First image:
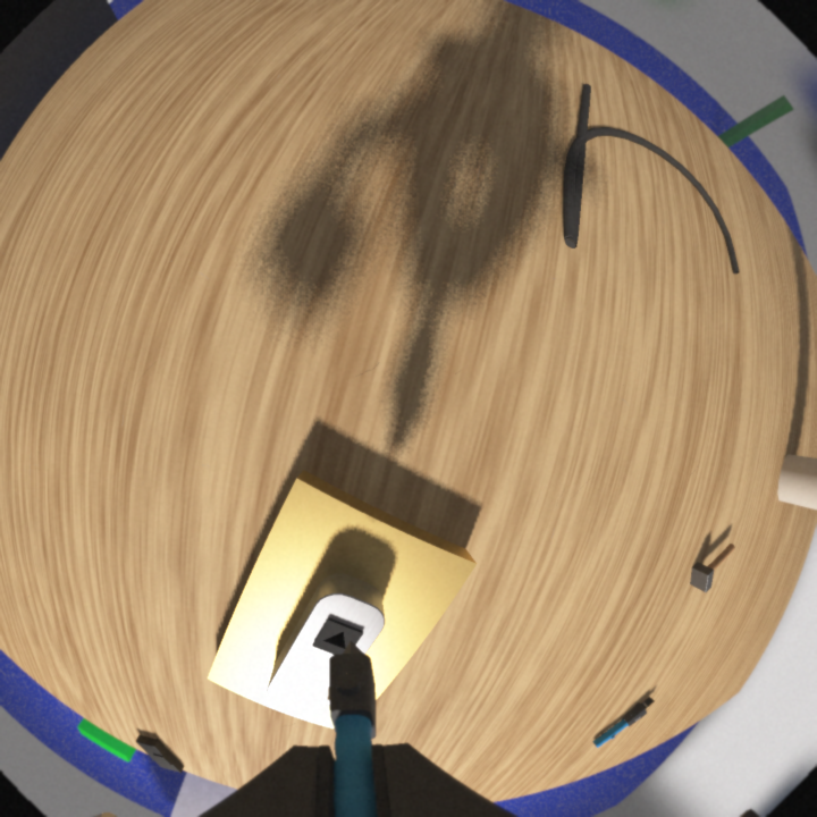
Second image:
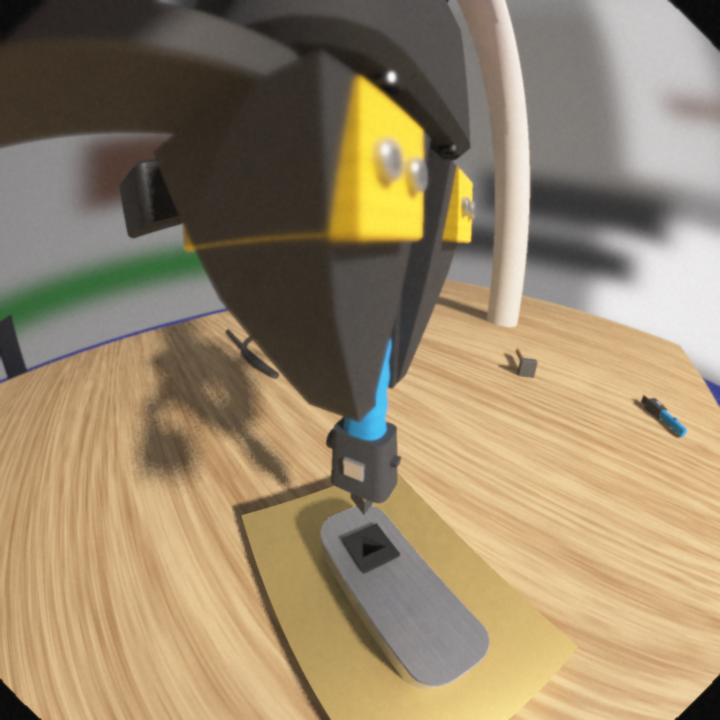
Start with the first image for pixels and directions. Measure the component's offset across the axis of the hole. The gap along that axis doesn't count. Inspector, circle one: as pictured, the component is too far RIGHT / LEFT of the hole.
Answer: Right

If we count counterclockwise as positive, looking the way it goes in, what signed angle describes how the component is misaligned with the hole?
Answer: 32°

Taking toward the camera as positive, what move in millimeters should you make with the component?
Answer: -7 mm

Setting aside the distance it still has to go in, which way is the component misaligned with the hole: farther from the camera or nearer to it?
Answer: Nearer

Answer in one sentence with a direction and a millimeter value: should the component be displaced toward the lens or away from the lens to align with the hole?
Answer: It should be displaced 7 mm away from the lens.
